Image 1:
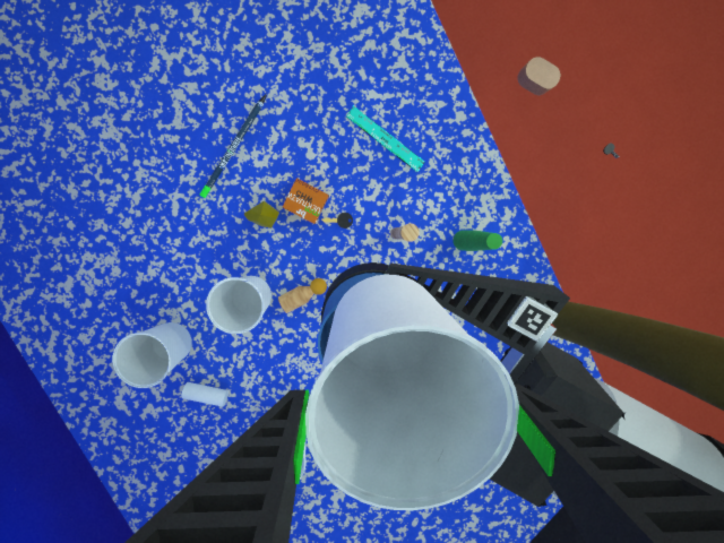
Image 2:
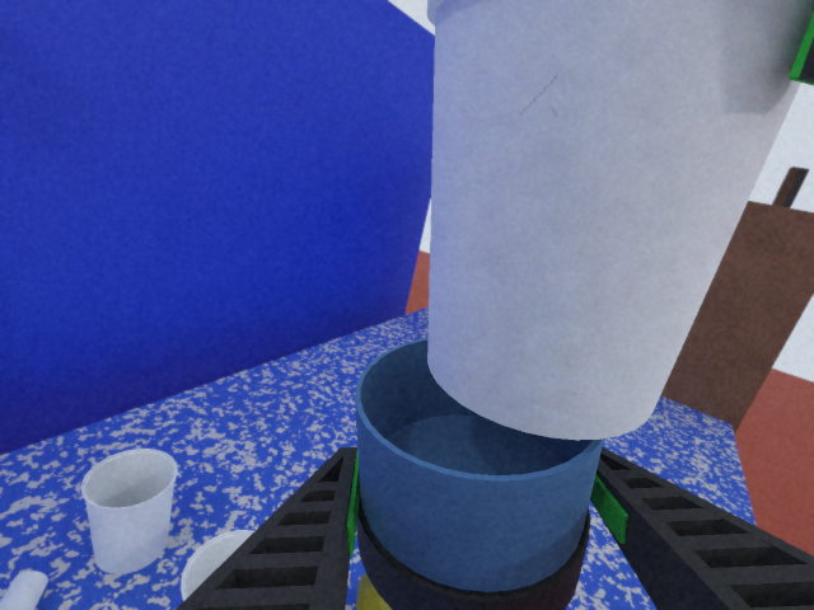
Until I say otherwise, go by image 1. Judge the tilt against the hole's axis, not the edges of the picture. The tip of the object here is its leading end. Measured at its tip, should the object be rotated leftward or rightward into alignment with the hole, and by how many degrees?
Rightward, 3°
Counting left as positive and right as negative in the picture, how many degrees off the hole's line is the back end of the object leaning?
-3°
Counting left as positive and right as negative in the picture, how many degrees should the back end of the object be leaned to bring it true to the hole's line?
3°
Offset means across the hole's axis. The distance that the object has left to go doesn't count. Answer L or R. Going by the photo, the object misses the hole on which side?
R
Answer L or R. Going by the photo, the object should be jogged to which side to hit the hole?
L
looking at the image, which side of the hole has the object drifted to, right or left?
right
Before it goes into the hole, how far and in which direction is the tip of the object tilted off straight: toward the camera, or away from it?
2° away from the camera
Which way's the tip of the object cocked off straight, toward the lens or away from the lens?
Away
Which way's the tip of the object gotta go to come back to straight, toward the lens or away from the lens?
Toward
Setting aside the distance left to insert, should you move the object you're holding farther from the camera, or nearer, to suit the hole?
Farther
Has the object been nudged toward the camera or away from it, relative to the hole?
Toward it
